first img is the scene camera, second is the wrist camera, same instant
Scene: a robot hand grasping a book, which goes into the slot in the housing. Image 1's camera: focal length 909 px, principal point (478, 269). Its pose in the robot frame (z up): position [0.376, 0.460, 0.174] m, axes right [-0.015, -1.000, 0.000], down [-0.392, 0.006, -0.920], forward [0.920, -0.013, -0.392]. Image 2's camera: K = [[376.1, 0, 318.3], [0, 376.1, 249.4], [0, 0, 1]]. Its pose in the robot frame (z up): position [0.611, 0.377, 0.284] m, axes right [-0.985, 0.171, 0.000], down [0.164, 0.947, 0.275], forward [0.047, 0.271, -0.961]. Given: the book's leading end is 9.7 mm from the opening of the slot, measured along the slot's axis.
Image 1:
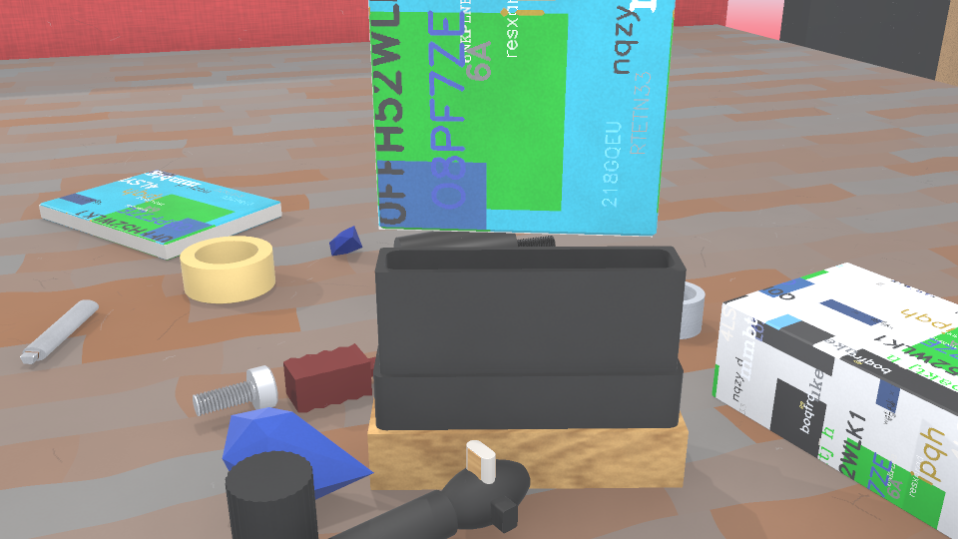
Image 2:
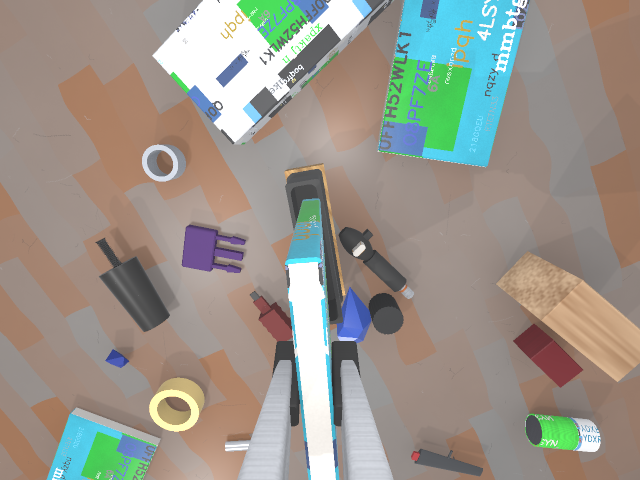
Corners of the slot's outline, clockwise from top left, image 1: (387, 250), (667, 248), (677, 267), (383, 269)
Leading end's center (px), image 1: (516, 228)
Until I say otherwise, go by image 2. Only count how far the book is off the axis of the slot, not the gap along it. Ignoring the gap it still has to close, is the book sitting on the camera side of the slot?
No
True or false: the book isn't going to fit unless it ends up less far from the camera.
True
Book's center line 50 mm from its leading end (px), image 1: (519, 54)
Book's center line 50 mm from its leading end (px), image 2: (316, 305)
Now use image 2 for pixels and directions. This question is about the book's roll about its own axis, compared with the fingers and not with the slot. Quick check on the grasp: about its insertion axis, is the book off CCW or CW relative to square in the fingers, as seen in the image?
CCW
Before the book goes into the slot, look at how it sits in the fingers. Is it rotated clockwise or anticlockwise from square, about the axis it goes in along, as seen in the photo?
It's rotated anticlockwise from square.
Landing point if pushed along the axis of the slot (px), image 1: (516, 259)
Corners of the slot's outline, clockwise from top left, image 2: (289, 187), (315, 183), (339, 319), (315, 323)
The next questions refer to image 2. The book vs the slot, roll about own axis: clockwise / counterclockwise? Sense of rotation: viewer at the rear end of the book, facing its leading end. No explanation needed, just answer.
Clockwise
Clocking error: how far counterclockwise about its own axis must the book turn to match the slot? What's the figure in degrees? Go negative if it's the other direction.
+5
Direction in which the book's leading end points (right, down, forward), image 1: [0.00, 0.92, 0.39]
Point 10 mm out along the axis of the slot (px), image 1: (529, 227)
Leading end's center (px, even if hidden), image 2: (316, 268)
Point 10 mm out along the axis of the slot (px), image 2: (315, 262)
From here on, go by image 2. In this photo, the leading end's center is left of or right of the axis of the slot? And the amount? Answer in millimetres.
Right, 1 mm
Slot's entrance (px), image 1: (529, 258)
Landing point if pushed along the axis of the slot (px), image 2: (317, 263)
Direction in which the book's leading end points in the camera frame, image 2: [0.00, -0.28, 0.96]
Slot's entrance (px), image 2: (315, 257)
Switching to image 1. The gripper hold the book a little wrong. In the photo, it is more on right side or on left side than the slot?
Left side
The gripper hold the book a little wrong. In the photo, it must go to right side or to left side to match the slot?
Right side
